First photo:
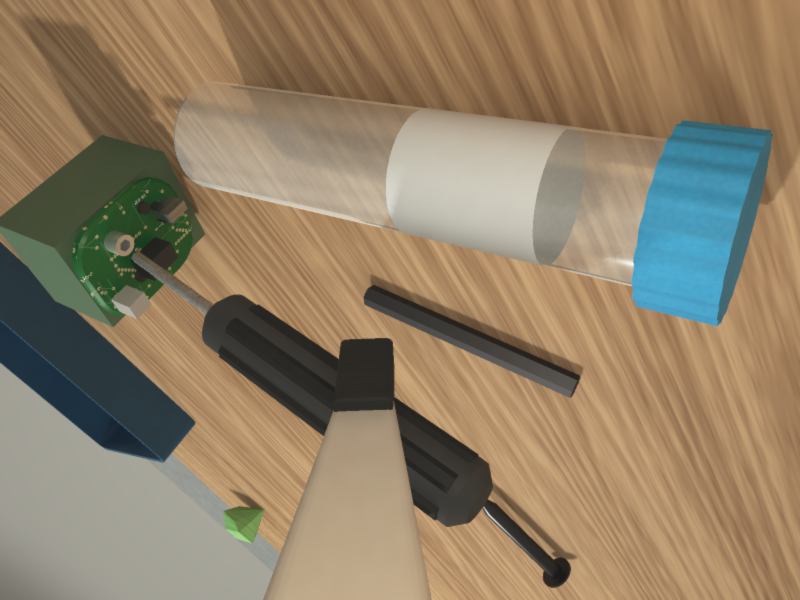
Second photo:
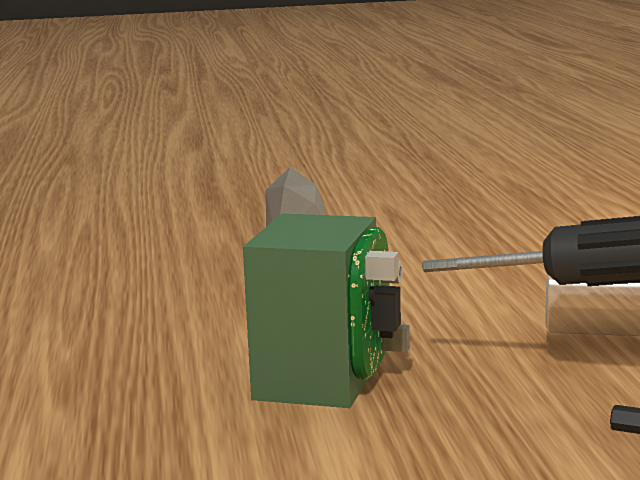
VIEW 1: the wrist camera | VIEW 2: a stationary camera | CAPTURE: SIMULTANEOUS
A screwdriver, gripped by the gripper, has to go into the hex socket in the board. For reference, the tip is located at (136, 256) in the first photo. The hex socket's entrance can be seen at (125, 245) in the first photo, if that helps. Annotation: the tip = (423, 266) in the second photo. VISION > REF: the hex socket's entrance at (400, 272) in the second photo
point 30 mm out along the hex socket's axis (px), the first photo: (203, 274)
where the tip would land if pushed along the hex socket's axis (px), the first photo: (120, 250)
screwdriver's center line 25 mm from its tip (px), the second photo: (512, 259)
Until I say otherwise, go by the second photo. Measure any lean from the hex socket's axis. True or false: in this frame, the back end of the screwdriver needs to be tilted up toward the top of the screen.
False
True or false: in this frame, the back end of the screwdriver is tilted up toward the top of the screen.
True
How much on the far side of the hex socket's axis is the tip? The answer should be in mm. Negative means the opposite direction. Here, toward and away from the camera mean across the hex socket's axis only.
-0.6
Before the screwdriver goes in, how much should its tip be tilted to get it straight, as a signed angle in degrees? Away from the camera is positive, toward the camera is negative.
-9°
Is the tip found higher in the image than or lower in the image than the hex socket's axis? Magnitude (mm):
1.9 mm higher
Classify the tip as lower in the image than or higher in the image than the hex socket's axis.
higher
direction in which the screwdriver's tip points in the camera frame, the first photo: [-0.77, -0.46, 0.43]
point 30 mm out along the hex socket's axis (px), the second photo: (510, 277)
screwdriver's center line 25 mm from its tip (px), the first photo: (195, 298)
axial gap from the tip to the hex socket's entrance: 6.5 mm
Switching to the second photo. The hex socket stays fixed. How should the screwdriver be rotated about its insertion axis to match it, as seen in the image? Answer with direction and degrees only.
counterclockwise 18 degrees
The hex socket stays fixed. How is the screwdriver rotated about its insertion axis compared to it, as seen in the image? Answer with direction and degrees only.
clockwise 18 degrees
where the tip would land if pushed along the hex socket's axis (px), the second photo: (400, 265)
